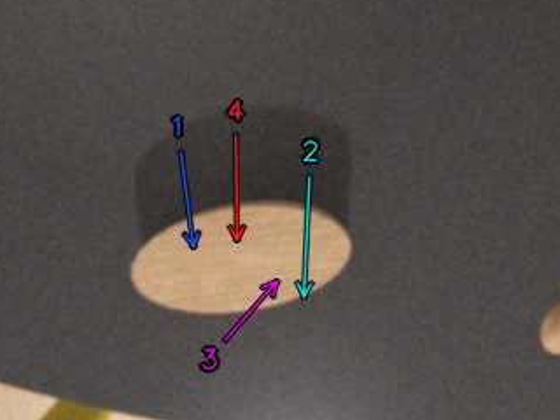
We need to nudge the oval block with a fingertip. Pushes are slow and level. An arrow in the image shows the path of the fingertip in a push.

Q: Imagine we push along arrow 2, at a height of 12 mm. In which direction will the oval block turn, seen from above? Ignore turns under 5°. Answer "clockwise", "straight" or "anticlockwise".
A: clockwise
